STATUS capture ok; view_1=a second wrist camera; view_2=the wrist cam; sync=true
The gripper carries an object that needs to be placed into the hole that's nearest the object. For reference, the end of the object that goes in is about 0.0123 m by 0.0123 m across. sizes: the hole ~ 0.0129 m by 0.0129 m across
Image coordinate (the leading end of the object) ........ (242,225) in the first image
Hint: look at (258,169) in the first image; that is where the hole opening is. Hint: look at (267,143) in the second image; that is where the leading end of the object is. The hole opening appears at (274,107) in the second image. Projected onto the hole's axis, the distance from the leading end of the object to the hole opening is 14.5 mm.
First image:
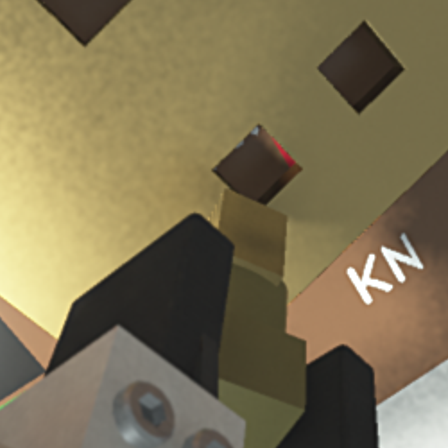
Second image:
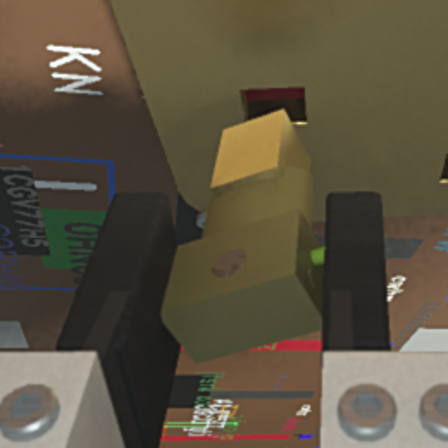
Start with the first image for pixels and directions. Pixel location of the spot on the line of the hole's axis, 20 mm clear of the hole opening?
(279,196)
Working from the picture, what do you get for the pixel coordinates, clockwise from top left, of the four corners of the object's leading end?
(226,188), (285,214), (257,259), (199,235)
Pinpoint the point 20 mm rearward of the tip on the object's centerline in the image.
(232,296)
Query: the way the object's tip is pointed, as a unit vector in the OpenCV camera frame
[0.00, -0.60, 0.80]
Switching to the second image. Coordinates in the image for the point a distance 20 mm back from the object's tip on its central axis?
(258,211)
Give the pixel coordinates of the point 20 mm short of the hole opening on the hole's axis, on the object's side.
(276,191)
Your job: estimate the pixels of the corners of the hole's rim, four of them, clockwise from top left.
(240,90), (304,87), (306,123), (246,125)
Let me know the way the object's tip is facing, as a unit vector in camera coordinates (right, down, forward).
[0.00, -0.60, 0.80]
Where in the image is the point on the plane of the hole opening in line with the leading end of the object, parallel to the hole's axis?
(267,81)
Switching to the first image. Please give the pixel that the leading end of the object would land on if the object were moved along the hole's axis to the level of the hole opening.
(230,203)
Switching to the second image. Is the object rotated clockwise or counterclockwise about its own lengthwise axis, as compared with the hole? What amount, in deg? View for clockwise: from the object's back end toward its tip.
22 deg counterclockwise
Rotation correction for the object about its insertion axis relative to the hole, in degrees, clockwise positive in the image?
+22
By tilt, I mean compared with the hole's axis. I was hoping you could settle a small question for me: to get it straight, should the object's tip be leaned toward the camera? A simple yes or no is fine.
Yes
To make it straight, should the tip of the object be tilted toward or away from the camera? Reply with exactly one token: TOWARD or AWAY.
TOWARD
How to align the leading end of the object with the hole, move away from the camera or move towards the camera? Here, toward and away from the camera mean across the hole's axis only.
Away
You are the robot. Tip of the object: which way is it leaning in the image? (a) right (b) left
a
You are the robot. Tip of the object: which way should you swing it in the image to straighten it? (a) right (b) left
b
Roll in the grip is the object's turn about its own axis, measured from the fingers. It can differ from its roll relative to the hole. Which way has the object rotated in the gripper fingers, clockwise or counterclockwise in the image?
Counterclockwise
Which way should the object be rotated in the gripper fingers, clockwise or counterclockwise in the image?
Clockwise
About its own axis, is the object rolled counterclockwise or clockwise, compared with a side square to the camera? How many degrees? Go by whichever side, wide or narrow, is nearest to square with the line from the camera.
32 deg counterclockwise
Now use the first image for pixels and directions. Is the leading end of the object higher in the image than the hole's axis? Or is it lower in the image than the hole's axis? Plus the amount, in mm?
6.5 mm lower
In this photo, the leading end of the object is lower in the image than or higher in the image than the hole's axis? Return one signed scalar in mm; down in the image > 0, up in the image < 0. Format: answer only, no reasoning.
6.5
